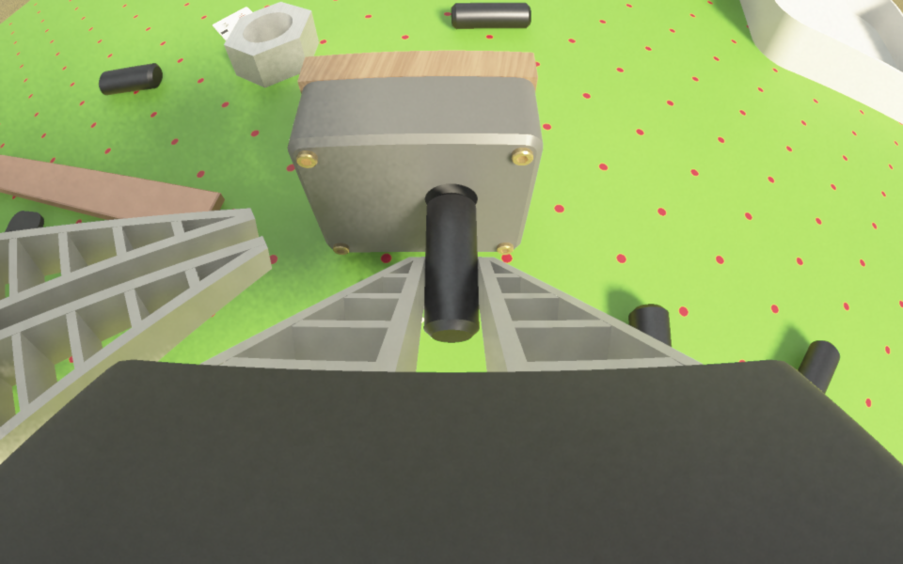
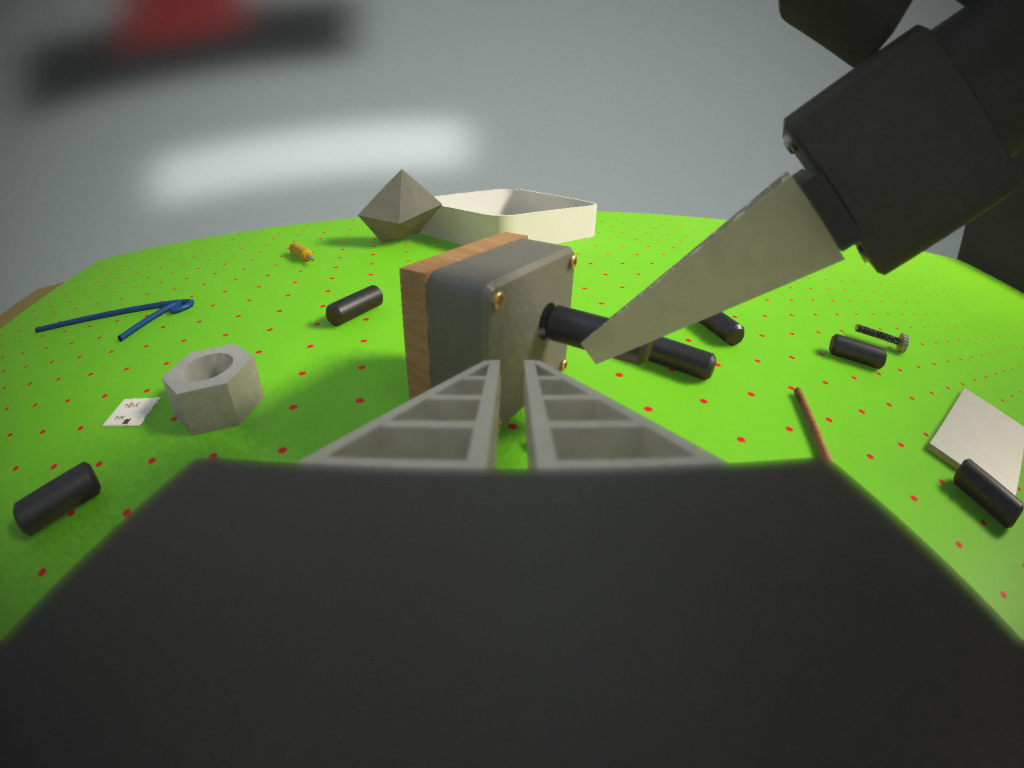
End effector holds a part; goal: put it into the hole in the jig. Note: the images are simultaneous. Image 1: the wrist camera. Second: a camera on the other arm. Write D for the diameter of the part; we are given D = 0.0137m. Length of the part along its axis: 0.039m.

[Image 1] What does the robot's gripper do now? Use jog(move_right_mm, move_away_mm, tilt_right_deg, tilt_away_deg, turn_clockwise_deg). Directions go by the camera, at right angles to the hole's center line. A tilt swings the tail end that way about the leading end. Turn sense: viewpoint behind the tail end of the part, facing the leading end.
jog(0.0, 0.2, 0, 0, 0)
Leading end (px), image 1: [451, 202]
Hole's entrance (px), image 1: [451, 199]
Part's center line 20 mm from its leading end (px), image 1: [451, 266]
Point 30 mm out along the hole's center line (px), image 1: [451, 297]
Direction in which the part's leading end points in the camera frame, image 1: [0.00, -0.90, 0.43]
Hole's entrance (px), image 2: [547, 321]
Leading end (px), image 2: [550, 321]
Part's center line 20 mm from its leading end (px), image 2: [599, 334]
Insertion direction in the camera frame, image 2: [-0.85, -0.29, 0.43]
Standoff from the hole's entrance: 1 mm
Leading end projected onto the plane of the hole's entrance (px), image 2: [547, 320]
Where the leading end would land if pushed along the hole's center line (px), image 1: [451, 199]
